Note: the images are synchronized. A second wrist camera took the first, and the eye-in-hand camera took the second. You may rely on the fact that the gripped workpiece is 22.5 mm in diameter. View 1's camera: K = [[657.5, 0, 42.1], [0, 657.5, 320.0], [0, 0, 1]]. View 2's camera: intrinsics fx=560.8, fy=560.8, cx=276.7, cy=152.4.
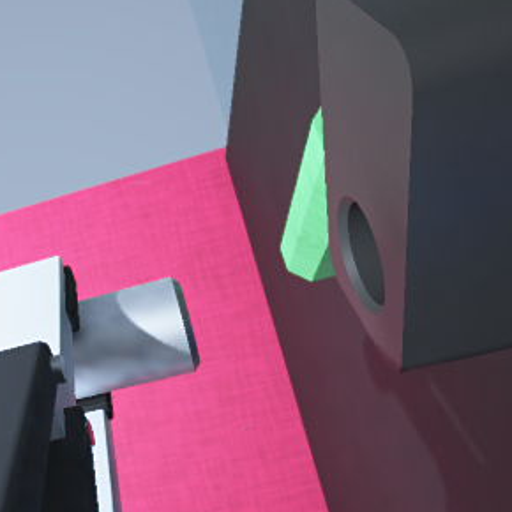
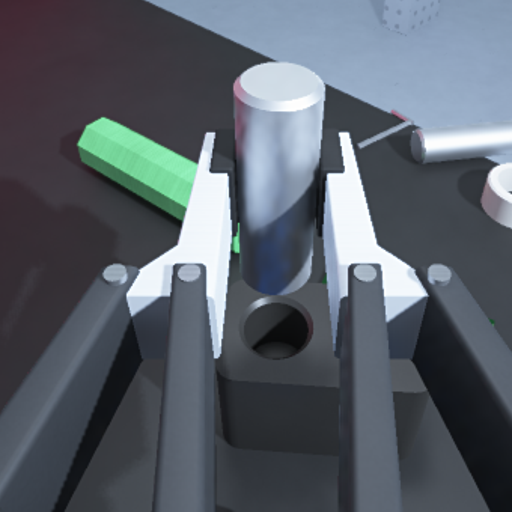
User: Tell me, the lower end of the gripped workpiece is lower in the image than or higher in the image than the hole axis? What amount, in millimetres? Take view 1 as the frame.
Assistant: 5.2 mm lower
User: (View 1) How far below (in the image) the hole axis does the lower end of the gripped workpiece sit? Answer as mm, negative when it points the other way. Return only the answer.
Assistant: 5.2
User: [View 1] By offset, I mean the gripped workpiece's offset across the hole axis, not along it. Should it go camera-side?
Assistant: No.
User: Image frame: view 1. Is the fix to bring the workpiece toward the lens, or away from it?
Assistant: Away from the lens, 6.1 mm.
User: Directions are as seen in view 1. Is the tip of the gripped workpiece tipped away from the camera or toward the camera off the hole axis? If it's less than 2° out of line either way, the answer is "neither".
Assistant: neither
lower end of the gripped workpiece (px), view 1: (189,322)
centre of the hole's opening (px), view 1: (359,255)
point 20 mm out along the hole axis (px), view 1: (269,278)
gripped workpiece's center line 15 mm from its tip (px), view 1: (125,338)
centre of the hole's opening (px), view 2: (276,326)
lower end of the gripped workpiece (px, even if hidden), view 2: (275,270)
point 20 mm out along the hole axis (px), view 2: (276,291)
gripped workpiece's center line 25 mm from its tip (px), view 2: (276,212)
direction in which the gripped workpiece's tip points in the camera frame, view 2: [-0.02, 0.80, 0.60]
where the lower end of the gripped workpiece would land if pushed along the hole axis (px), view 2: (275,344)
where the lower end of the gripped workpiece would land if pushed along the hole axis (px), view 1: (373,276)
